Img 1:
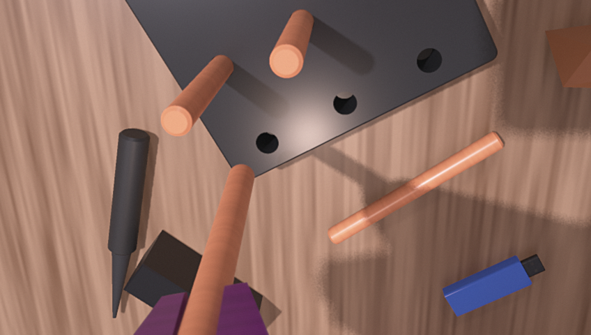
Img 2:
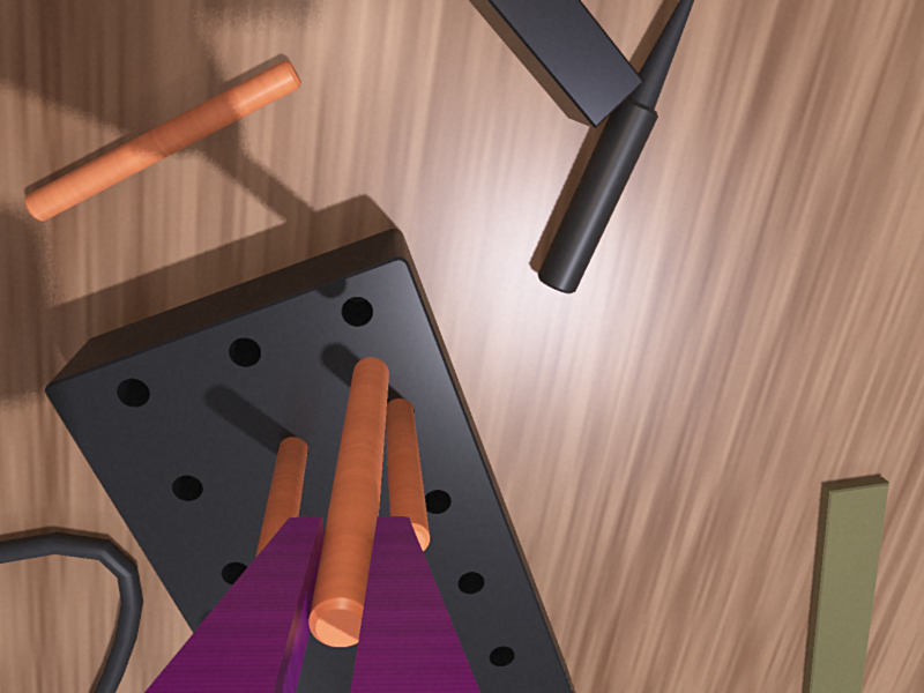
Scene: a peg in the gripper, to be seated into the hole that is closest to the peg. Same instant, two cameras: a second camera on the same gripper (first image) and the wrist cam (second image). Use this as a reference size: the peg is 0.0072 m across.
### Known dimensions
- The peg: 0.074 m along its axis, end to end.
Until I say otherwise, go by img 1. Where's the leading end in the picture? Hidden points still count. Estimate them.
(242, 175)
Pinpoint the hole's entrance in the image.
(267, 143)
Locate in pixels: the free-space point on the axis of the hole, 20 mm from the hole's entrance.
(259, 166)
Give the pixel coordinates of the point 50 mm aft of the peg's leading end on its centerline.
(216, 273)
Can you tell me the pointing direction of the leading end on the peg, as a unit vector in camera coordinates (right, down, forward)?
[0.02, -0.37, 0.93]
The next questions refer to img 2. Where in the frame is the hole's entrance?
(357, 311)
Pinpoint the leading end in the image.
(371, 371)
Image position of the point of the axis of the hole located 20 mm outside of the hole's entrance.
(356, 341)
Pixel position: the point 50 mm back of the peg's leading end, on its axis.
(354, 509)
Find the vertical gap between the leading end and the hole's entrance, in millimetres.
31.0 mm
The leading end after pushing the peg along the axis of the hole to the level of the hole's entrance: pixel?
(370, 320)
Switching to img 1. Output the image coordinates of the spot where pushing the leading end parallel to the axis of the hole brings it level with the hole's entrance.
(256, 137)
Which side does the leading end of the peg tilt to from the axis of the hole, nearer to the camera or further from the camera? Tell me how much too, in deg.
further, 2°
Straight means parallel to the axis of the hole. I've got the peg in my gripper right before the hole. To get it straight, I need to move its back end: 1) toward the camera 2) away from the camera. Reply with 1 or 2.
2
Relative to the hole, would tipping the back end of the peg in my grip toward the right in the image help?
No
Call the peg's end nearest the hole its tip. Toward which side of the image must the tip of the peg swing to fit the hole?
Right
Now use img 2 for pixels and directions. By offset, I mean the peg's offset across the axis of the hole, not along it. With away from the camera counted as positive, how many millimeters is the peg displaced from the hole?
2.3 mm
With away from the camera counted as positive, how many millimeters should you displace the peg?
-2.3 mm
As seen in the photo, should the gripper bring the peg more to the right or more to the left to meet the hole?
It should bring it more to the left.
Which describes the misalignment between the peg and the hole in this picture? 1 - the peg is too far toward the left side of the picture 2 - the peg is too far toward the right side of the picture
2
